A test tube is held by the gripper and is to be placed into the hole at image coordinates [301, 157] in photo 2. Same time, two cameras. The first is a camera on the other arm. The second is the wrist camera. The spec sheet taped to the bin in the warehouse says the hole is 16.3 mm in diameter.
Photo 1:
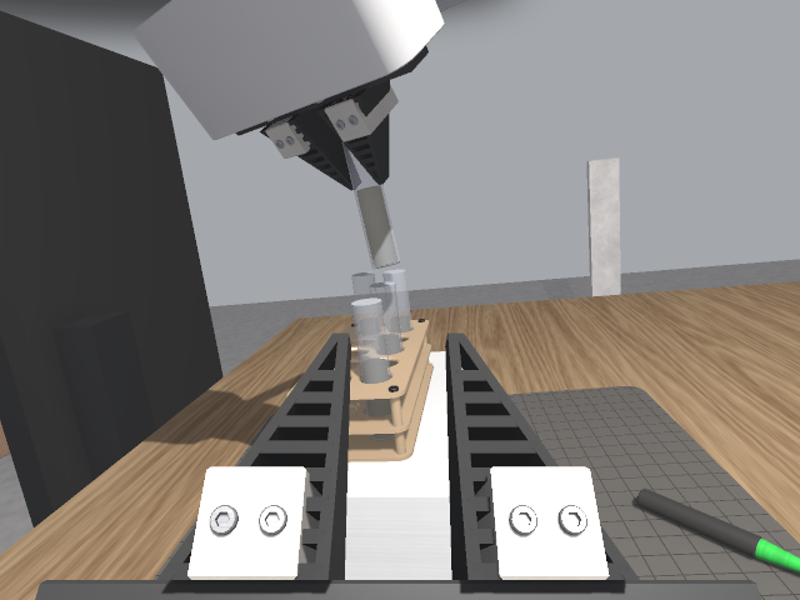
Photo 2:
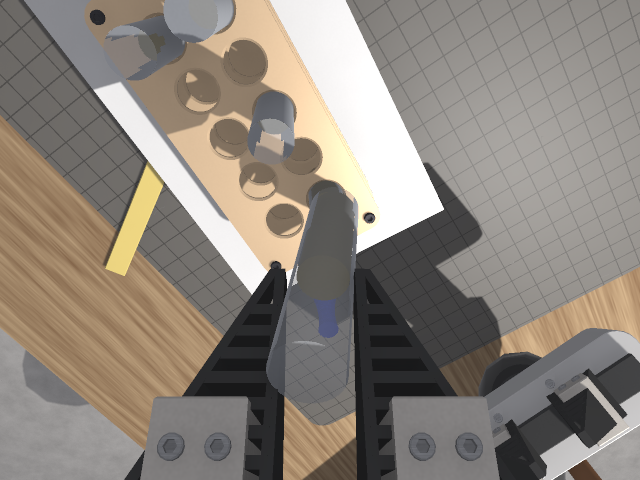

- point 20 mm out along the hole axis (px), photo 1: (379, 328)
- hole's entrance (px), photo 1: (383, 362)
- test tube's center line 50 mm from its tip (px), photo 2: (319, 298)
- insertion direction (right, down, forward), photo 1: [0.11, 0.97, 0.22]
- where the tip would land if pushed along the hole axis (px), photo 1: (398, 363)
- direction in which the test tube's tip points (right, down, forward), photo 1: [0.23, 0.97, 0.12]
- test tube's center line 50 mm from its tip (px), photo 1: (364, 172)
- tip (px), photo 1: (386, 266)
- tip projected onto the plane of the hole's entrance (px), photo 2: (323, 154)
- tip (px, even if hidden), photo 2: (334, 208)
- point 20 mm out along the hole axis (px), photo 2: (302, 174)

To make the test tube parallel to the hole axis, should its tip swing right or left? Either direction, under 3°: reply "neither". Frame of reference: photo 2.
left

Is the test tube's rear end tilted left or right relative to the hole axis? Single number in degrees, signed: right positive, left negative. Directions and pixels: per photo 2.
-9

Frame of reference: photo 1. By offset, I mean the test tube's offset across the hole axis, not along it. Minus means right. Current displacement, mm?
-8.0 mm
